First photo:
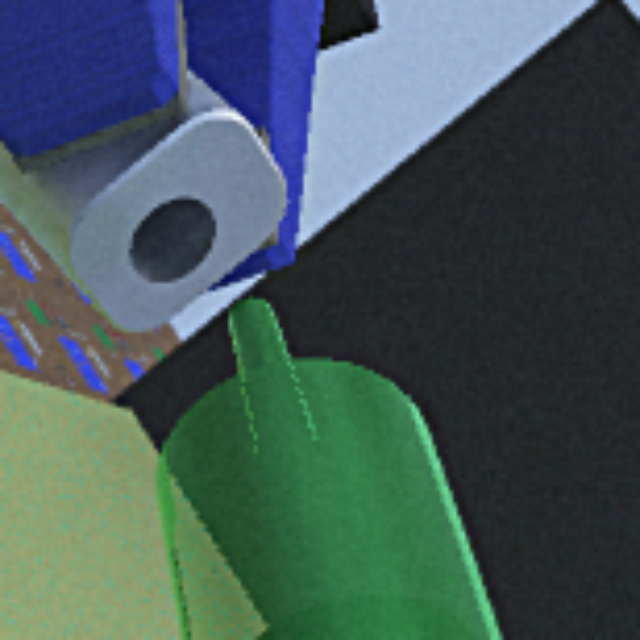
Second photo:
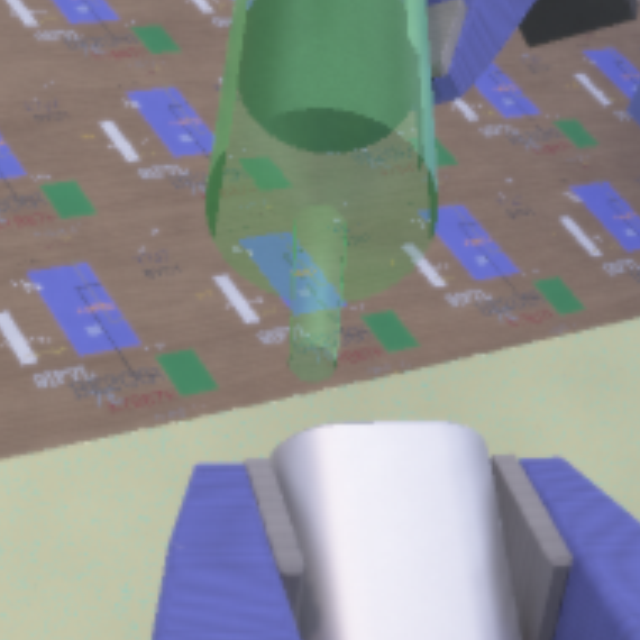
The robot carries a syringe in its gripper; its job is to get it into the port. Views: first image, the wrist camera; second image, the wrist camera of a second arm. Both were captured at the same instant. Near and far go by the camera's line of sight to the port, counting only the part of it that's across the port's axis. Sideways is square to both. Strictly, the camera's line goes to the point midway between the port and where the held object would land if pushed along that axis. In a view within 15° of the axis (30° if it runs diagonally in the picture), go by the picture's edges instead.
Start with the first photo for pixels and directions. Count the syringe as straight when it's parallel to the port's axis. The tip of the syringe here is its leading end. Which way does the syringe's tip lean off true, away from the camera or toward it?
Away
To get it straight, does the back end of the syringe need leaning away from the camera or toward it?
Away from the camera
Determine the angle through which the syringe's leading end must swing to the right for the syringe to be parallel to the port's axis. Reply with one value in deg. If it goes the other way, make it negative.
-15
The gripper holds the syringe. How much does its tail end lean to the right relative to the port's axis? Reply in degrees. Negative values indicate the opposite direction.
-15
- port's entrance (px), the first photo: (173, 240)
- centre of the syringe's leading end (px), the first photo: (251, 317)
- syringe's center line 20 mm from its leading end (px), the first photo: (287, 449)
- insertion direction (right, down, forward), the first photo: [-0.37, -0.59, 0.72]
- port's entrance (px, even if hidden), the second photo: (348, 496)
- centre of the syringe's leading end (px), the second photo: (312, 363)
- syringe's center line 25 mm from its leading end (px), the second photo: (321, 201)
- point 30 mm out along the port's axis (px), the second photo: (304, 205)
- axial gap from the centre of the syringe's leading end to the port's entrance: 12.6 mm
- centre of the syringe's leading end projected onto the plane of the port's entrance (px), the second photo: (330, 493)
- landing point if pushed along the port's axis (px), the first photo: (184, 248)
